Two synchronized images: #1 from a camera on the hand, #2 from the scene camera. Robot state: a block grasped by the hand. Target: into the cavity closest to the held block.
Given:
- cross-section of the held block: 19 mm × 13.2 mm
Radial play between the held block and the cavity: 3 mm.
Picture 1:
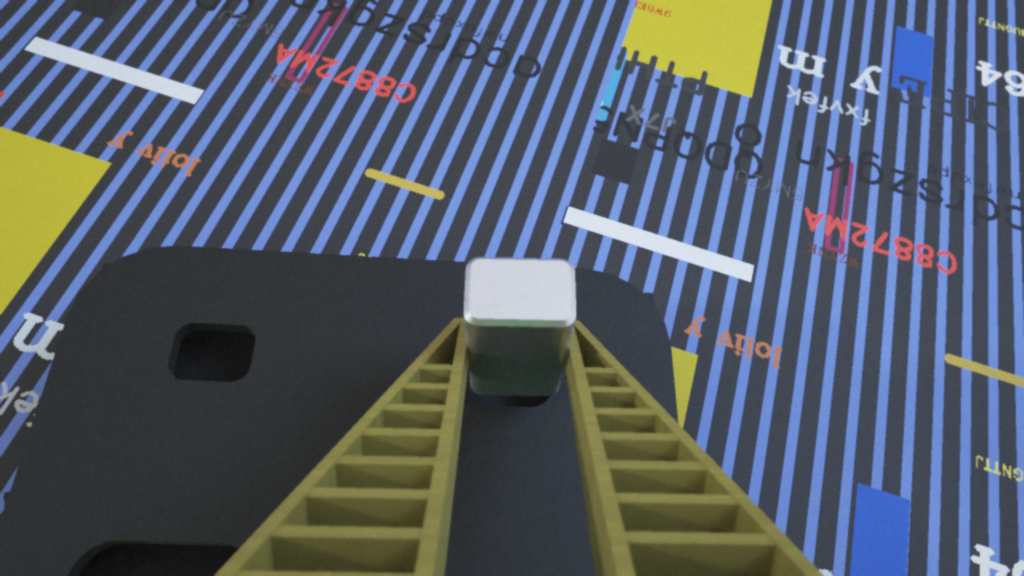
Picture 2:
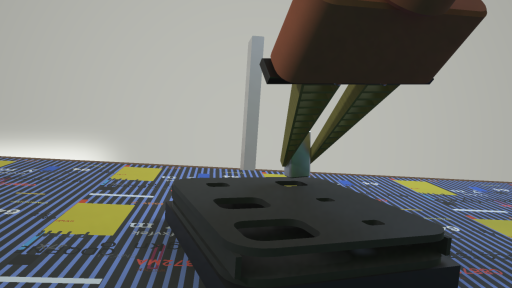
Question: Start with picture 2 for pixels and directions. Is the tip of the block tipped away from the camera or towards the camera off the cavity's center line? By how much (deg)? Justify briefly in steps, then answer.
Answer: If it were straight, the block would be seen about 80° from end-on
It's seen about 78° from end-on
Its top leans 80 - 78 = 2° towards the camera, so its tip points away from the camera
=> Away, 2 degrees

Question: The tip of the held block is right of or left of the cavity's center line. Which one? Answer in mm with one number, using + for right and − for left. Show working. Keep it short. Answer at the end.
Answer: Tip at (297, 176), cavity at (291, 183)
Gap along the axis ≈ 6.8 mm
Pushed straight in, it lands at (296, 184)
Its miss has a component of 5.2 px right
Scale that way ≈ 1.22 px/mm
Offset = 5.2 / 1.22 = 4.3 mm
=> 4.3

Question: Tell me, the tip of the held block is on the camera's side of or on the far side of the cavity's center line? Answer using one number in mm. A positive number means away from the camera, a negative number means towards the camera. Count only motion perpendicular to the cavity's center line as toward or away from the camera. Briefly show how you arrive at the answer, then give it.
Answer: Picture 2: tip at (297, 176), cavity at (291, 183)
Picture 1: tip at (515, 367), cavity at (498, 365)
Let g be the gap along the axis, d the offset away from picture 2's camera, and s the offset to the right in picture 2
s ≈ 4.3 mm
In picture 2 it looks 6.4 mm out along the axis: 0.98 g + 0.2 d = 6.4
In picture 1 it looks 0.2 mm out along the axis: 0.36 g + 0.89 d - 0.29 s = 0.2
Solving: g = 6.8 mm, d = -1.1 mm
=> -1.1

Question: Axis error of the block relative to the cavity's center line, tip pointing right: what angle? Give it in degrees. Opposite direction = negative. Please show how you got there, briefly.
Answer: Tip at (297, 176)
20 mm back along its center line: (297, 152)
If it were straight, that would be at (298, 152)
The difference has a component of 1.6 px left
At about 1.23 px/mm, that's 1.6 / 1.23 = 1.3 mm
Its top leans asin(1.3 / 20) = 4° that way, so its tip points right
=> 4

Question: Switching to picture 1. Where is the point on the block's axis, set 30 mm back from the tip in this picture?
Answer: (519, 308)

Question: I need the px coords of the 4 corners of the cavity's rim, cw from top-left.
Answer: (445, 323), (552, 328), (553, 408), (440, 403)

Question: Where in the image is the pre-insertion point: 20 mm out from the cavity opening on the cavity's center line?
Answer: (505, 329)

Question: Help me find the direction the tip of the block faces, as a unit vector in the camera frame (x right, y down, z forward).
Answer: [-0.02, 0.46, 0.89]

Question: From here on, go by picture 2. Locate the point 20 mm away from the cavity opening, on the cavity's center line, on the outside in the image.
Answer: (293, 159)

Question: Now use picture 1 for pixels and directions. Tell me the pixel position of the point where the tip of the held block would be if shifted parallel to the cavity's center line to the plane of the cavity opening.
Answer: (512, 378)
